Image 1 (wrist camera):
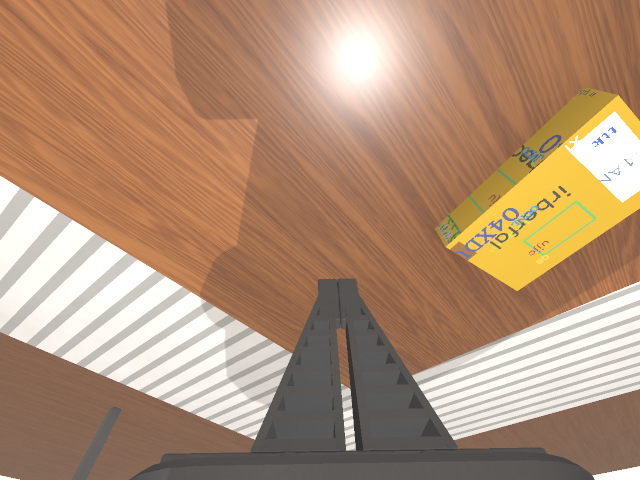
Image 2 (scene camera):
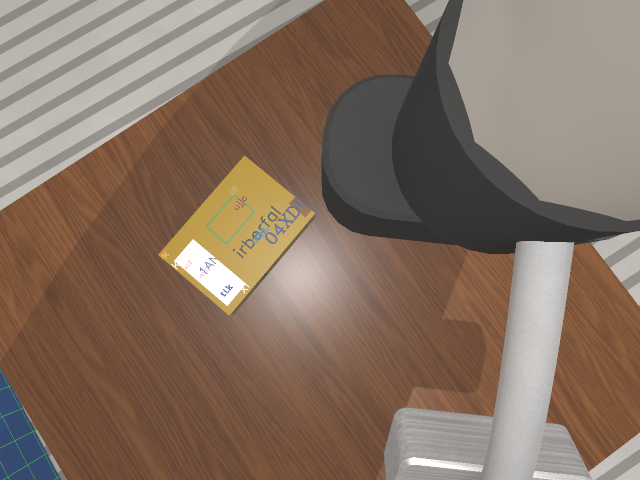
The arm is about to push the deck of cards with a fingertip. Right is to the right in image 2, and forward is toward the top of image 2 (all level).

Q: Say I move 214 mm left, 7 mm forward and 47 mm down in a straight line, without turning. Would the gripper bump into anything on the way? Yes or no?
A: Yes
